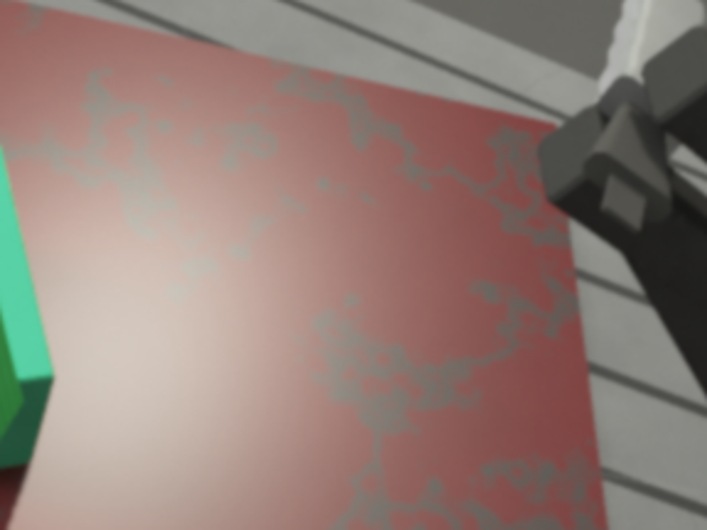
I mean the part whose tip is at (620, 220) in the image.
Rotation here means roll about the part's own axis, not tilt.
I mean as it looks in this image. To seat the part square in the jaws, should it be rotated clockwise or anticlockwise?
clockwise
